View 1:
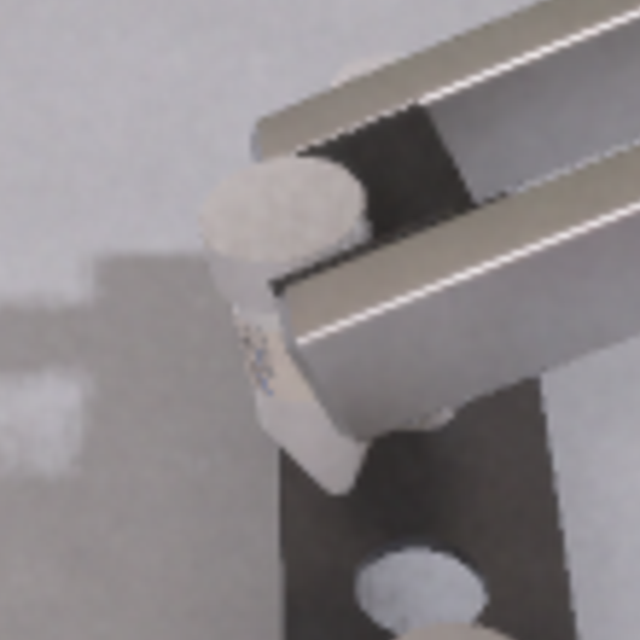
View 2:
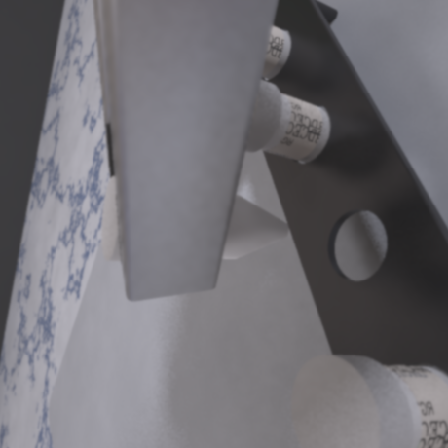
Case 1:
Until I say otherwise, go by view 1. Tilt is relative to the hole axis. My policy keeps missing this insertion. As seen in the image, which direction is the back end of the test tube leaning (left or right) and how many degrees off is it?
Left, 10 degrees
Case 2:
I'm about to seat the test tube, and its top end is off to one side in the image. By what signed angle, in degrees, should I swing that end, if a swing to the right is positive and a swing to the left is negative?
10°
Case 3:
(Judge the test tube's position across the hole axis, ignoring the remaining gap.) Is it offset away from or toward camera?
Away
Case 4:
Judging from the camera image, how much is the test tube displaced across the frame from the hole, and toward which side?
12.3 mm toward the left
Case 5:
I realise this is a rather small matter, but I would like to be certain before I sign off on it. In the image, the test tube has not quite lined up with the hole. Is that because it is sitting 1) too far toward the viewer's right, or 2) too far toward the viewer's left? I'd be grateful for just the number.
2
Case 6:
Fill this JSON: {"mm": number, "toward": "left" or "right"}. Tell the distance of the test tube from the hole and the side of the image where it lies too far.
{"mm": 12.3, "toward": "left"}
